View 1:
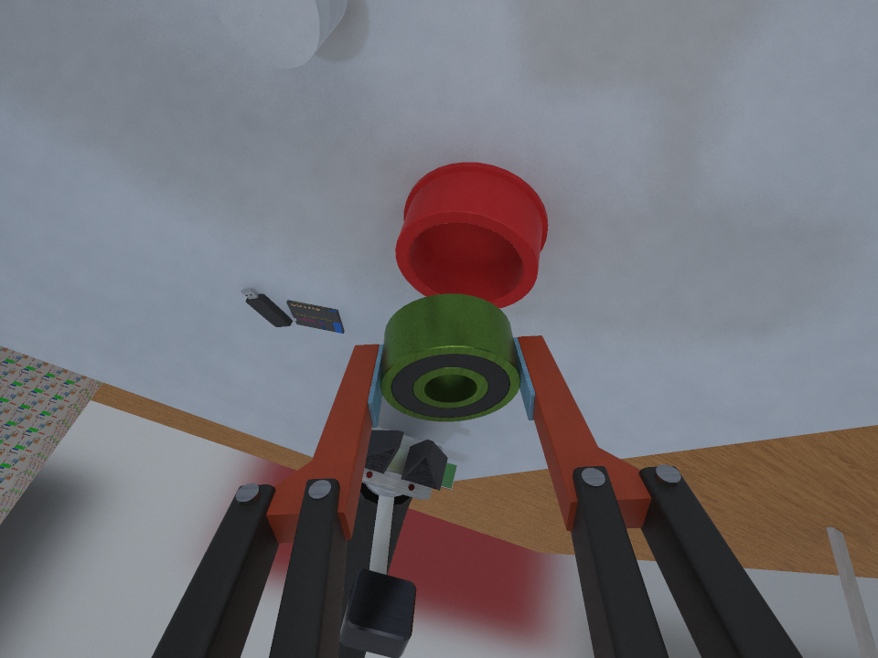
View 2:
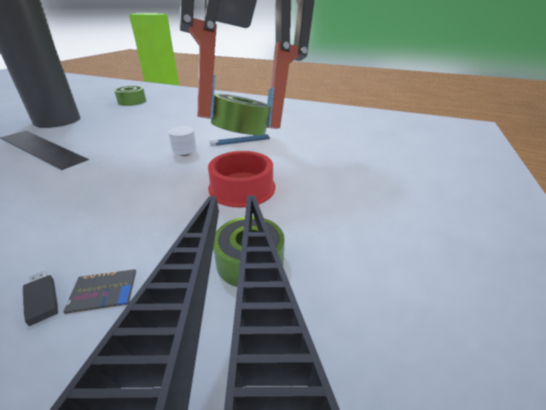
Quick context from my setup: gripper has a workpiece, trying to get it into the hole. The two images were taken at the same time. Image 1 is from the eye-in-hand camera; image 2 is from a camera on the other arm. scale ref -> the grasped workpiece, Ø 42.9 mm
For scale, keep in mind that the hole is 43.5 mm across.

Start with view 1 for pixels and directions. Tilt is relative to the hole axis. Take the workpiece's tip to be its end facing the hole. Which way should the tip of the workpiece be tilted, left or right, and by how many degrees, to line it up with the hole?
Right, 13 degrees

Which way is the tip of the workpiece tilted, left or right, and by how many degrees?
Left, 13 degrees

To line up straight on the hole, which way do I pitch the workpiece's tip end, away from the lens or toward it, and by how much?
Toward the lens, 9°
